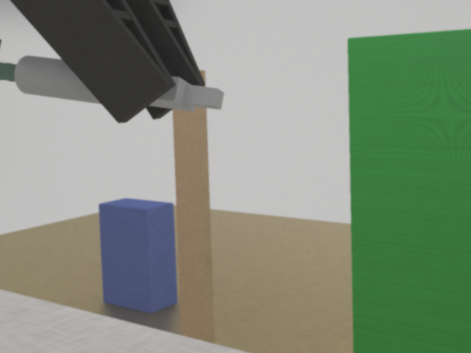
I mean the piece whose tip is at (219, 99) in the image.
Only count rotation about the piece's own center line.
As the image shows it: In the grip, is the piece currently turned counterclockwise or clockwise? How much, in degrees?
clockwise, 14 deg

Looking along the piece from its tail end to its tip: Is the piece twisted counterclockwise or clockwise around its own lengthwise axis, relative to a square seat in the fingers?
counterclockwise

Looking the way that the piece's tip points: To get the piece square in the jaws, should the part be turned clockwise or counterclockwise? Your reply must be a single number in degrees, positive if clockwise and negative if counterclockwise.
14
